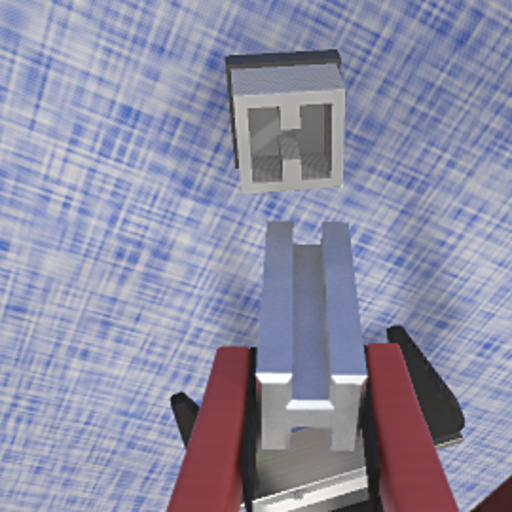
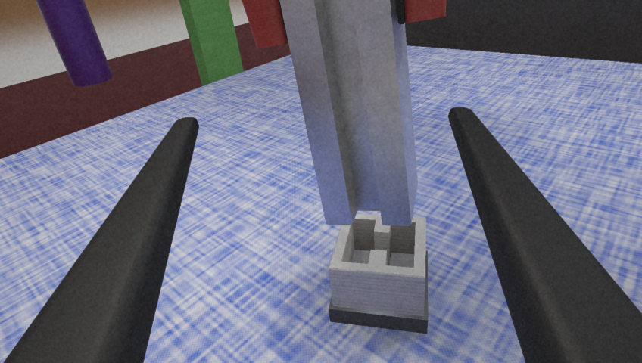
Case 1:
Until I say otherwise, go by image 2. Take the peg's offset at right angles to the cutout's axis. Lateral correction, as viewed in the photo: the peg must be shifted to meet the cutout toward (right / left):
Right
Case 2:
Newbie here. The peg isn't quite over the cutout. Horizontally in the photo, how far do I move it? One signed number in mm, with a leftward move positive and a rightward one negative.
-1.4 mm
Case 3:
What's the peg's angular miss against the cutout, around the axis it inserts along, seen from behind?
3 degrees clockwise
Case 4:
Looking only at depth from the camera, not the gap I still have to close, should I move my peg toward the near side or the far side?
Toward the far side.
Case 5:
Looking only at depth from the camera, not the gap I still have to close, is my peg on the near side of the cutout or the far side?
It's on the near side.
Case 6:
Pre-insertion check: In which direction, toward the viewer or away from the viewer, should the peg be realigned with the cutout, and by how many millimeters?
Away from the viewer, 20.0 mm
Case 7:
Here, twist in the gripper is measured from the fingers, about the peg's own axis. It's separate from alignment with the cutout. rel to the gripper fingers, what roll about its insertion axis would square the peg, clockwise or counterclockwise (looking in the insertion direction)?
counterclockwise
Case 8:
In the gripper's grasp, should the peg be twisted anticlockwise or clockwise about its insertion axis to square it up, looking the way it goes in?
Anticlockwise
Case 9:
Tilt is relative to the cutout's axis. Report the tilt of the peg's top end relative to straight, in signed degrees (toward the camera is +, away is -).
-6°
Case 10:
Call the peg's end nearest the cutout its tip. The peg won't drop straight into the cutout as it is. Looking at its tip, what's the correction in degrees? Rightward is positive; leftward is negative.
-5°
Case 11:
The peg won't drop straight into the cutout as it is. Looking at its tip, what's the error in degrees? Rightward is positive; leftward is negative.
+5°
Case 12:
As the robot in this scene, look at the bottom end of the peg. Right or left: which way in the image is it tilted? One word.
right
